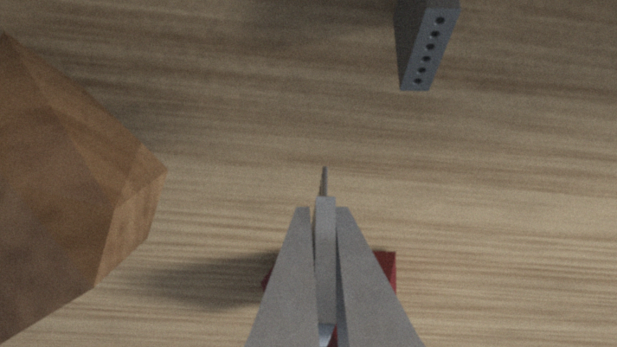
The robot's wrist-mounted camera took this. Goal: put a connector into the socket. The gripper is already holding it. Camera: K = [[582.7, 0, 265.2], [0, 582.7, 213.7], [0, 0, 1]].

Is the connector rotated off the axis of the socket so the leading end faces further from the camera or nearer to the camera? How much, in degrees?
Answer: 0.0°
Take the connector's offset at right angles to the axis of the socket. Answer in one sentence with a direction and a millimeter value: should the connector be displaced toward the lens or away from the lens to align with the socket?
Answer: It should be displaced 32.9 mm toward the lens.
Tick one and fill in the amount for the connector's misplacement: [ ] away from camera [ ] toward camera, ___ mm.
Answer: Away from camera, 32.9 mm
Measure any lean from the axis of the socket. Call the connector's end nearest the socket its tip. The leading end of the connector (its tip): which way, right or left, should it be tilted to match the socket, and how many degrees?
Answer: Left, 1.5°
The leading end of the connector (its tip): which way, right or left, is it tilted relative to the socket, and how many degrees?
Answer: Right, 1.5°
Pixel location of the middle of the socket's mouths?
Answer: (427, 53)
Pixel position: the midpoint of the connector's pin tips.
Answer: (322, 183)
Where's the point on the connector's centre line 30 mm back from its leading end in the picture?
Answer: (320, 333)
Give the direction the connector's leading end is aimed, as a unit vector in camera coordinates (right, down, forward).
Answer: [0.05, -0.90, 0.43]
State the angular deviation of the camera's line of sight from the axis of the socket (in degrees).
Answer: 50.1°
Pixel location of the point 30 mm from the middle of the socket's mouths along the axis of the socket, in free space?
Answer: (451, 245)
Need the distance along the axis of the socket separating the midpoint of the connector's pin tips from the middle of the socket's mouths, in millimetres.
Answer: 2.0 mm
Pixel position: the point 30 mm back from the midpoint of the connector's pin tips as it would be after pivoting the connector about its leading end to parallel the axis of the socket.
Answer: (325, 333)
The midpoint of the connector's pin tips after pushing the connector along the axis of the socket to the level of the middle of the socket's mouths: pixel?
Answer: (321, 174)
